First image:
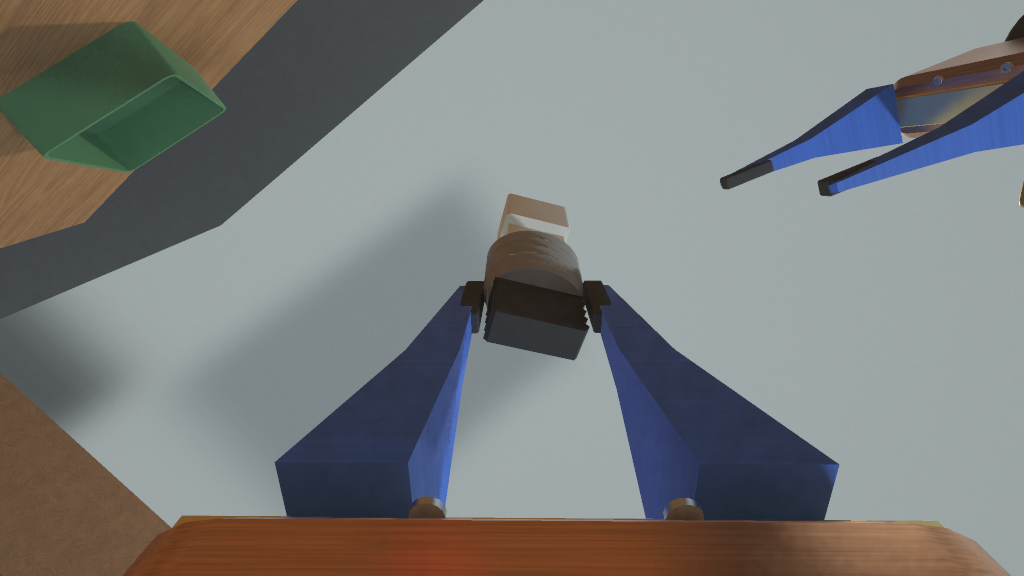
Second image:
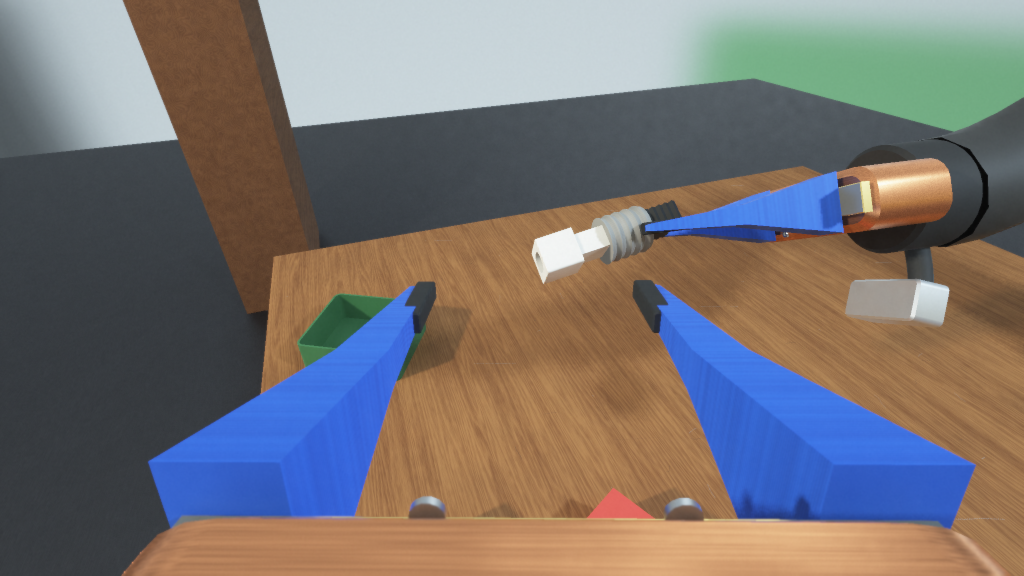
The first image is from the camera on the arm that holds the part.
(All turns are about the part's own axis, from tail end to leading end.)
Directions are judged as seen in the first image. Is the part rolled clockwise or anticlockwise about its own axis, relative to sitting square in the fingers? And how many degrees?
clockwise, 15.5°
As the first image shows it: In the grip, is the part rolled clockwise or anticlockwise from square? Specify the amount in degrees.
clockwise, 15.5°
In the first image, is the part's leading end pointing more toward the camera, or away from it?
away
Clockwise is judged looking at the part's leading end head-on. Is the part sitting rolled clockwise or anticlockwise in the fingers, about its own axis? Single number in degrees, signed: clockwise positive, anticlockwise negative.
-15.5
